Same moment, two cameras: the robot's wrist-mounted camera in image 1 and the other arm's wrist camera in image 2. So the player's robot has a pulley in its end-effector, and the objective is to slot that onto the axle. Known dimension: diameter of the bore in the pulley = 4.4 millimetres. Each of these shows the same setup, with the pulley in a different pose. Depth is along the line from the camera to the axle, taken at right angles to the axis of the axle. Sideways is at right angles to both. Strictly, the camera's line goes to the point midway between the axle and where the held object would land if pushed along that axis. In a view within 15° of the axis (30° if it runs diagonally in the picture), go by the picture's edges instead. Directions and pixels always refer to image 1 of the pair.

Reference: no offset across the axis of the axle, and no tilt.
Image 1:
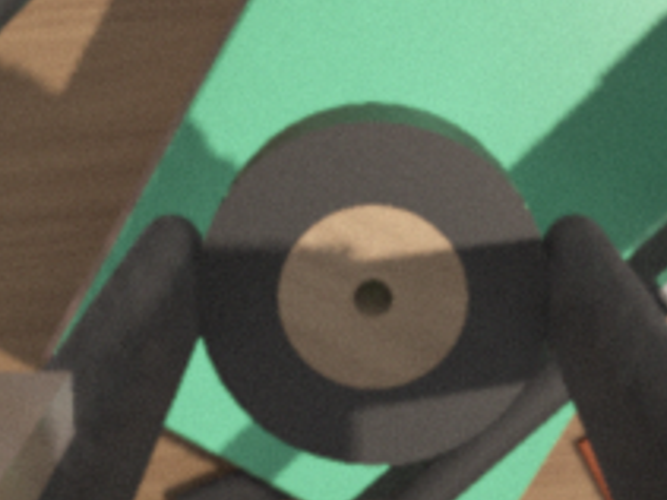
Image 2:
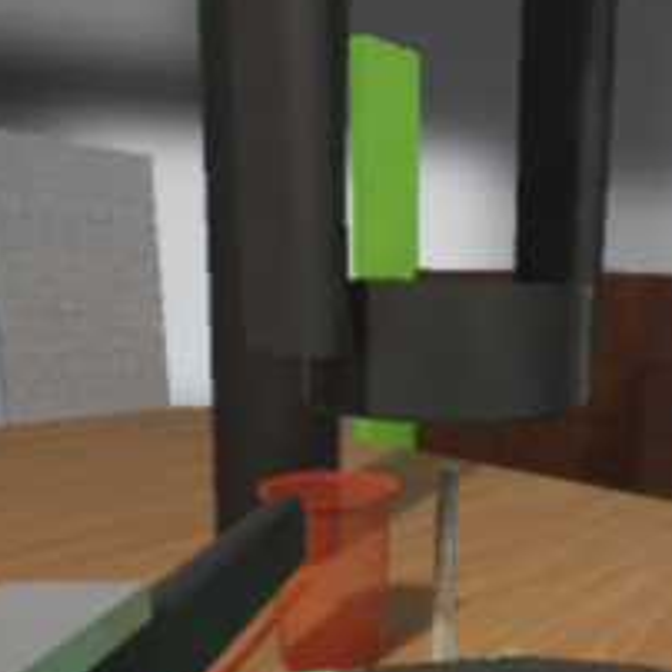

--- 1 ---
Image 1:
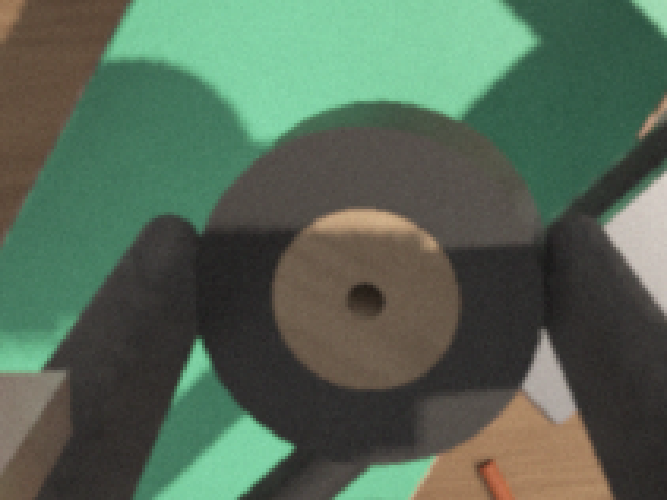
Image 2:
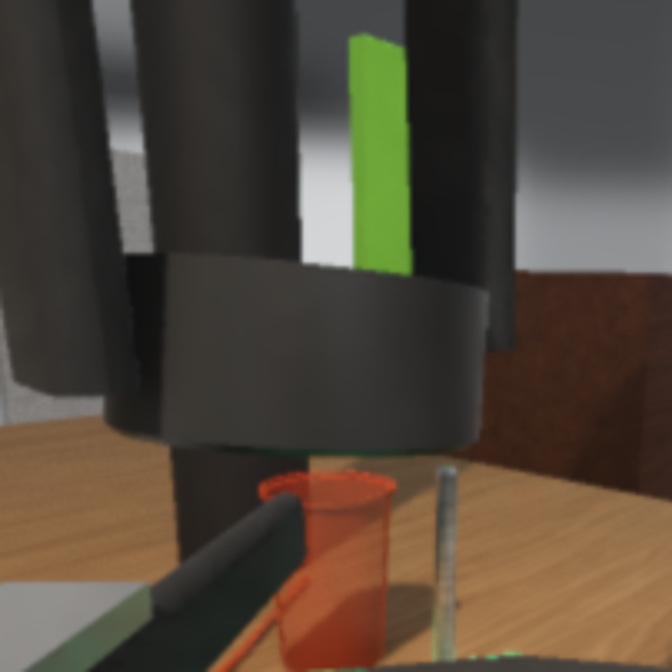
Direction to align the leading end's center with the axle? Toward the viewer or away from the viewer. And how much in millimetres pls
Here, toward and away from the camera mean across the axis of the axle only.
17.7 mm away
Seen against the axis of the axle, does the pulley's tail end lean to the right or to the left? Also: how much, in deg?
4° left
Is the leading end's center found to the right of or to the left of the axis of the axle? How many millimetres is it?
22.9 mm right

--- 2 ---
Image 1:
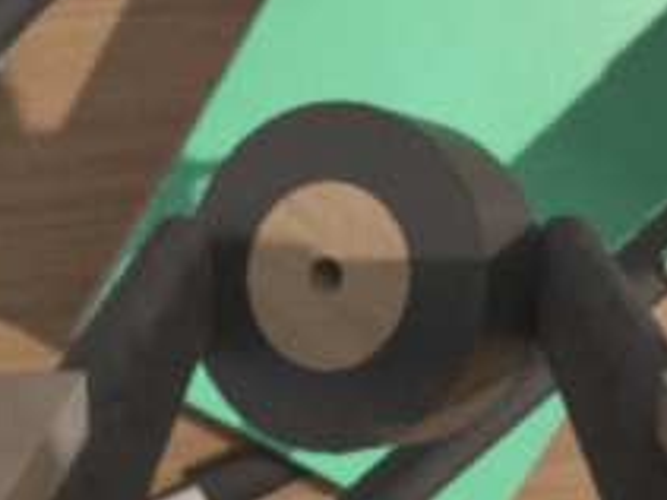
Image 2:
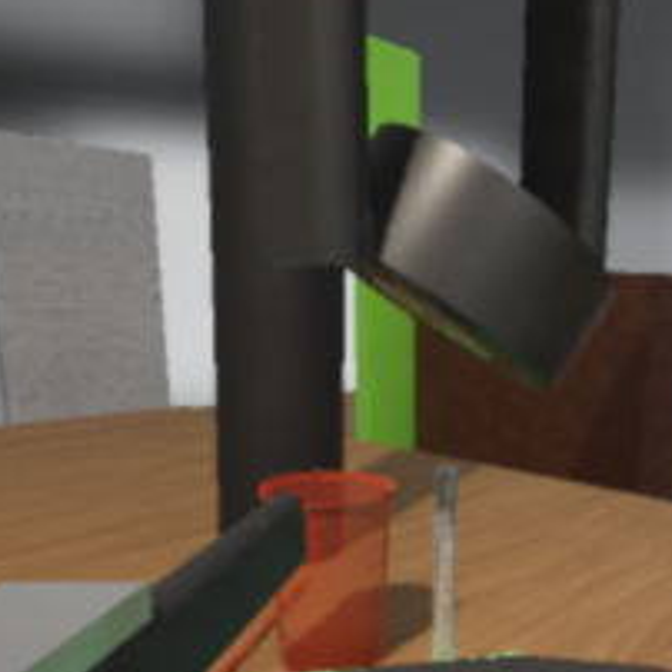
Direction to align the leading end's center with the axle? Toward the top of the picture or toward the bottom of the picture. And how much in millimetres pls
2.9 mm up
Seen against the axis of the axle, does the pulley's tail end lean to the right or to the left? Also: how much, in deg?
29° left
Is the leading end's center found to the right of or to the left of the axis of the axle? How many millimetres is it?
0.2 mm right

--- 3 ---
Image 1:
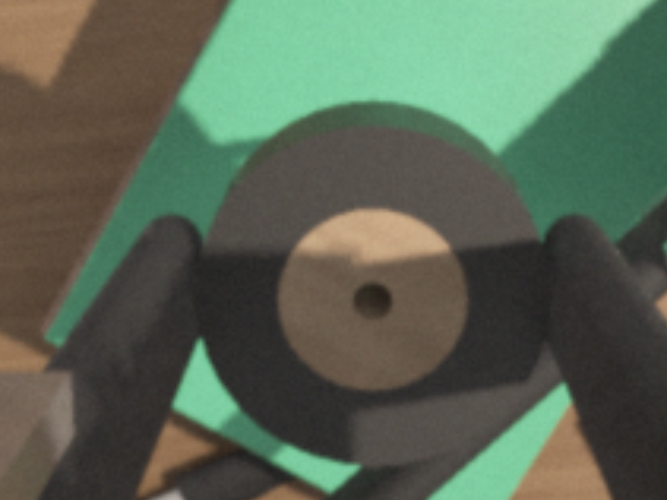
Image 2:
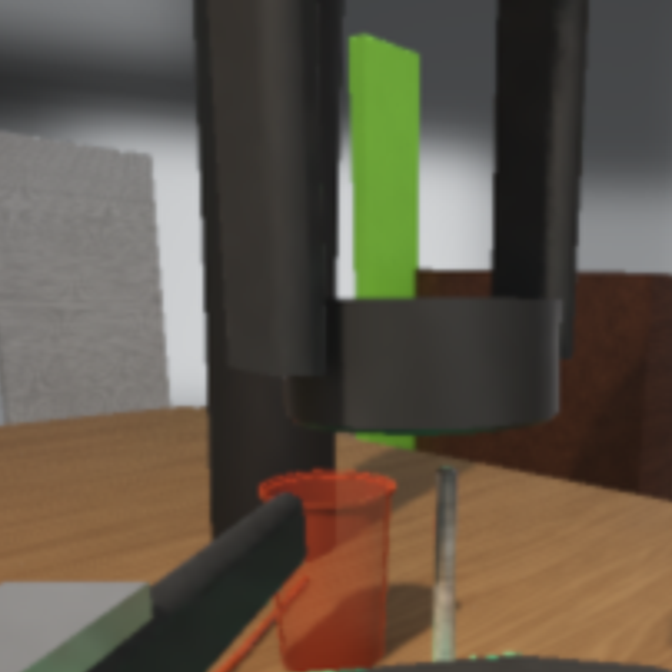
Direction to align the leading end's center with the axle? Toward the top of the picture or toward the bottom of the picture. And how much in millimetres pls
5.1 mm up
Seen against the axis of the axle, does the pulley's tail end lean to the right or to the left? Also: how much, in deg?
0°
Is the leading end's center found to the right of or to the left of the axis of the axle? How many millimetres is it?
0.2 mm left

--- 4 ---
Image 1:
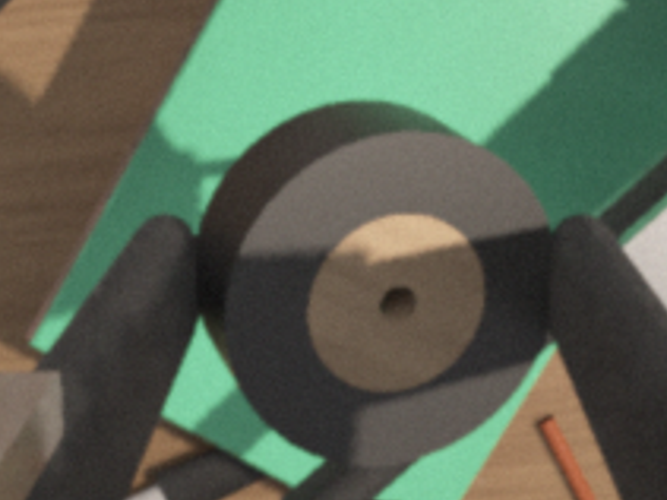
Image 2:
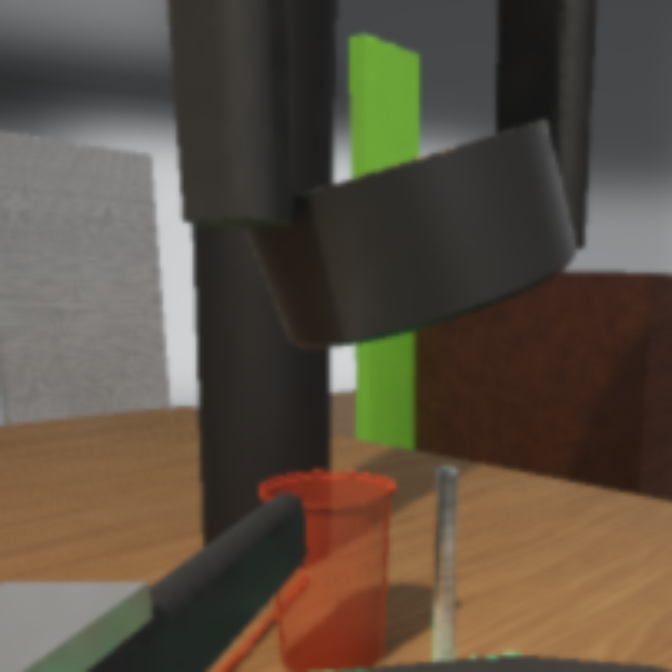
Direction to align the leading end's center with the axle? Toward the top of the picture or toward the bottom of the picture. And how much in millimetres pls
1.8 mm down
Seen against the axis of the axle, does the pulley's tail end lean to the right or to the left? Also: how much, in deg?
19° right
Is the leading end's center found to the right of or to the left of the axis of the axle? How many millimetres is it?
3.9 mm right

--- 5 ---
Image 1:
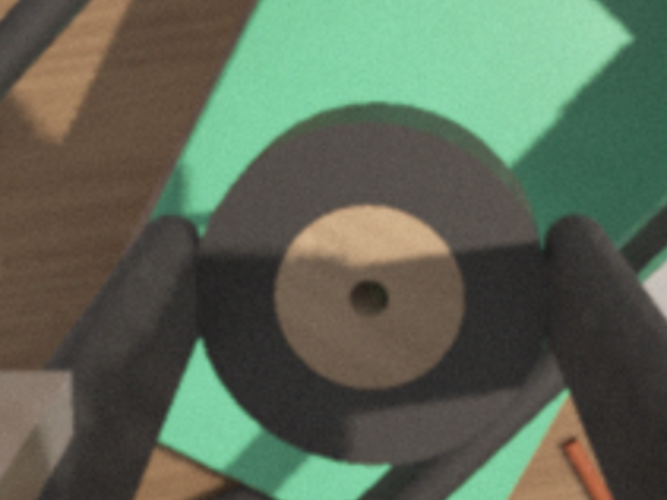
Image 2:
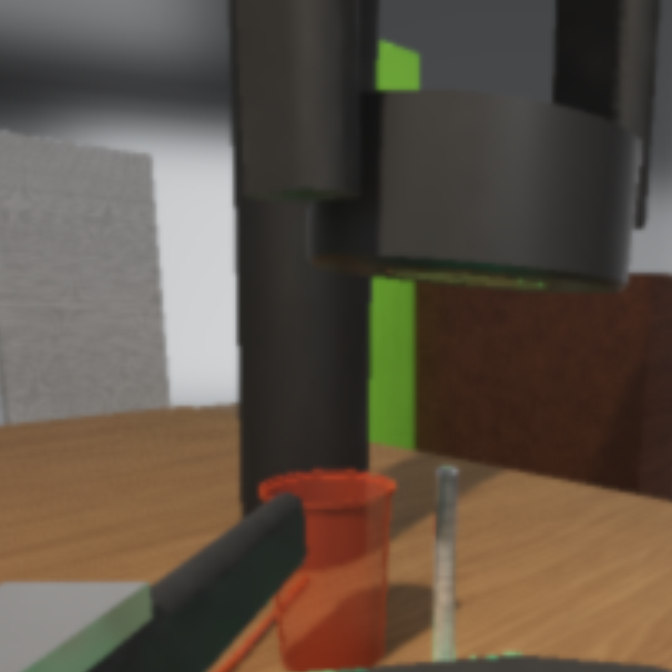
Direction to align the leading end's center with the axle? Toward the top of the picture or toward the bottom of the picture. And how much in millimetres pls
9.4 mm down
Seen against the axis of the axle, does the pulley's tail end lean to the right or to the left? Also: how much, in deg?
4° left
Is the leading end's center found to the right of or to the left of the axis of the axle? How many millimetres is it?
4.1 mm right
